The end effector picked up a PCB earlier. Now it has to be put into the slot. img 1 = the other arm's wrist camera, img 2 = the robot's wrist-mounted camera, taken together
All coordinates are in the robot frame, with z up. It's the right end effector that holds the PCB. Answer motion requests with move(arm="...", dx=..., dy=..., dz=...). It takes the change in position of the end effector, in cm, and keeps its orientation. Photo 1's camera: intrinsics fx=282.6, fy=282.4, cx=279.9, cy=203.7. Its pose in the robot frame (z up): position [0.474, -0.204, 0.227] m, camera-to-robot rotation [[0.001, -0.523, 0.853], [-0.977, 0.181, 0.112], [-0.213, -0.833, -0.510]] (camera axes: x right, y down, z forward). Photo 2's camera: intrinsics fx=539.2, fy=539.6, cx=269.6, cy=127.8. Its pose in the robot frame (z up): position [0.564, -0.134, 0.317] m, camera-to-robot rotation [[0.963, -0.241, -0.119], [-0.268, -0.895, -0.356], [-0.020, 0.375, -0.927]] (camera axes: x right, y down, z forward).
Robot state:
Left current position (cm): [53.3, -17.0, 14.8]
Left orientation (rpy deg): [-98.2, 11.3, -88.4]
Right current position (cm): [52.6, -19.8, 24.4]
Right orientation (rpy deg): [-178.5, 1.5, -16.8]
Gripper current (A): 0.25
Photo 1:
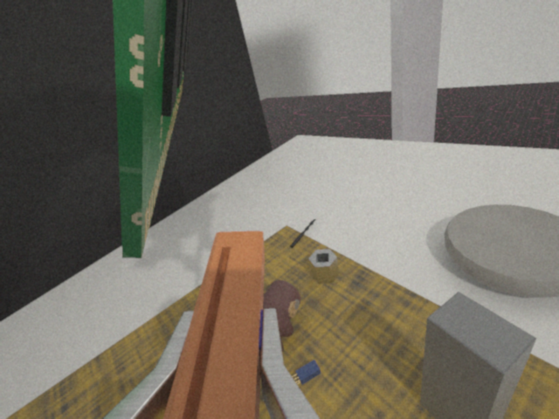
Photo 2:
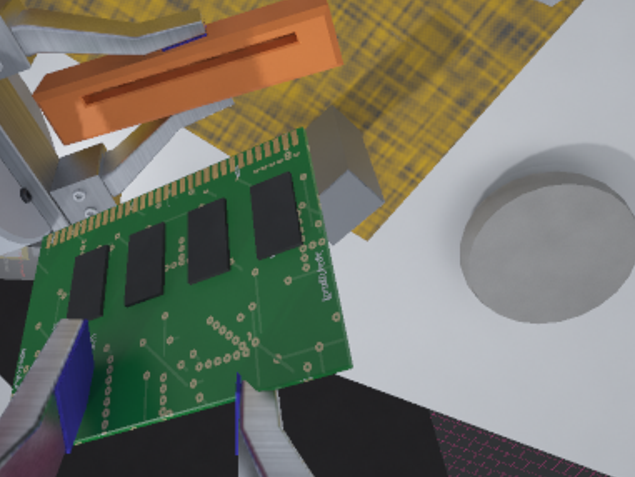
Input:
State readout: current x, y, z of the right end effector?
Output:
[52.6, -19.8, 24.4]

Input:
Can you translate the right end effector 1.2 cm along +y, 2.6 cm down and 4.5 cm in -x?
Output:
move(arm="right", dx=-4.5, dy=1.2, dz=-2.6)
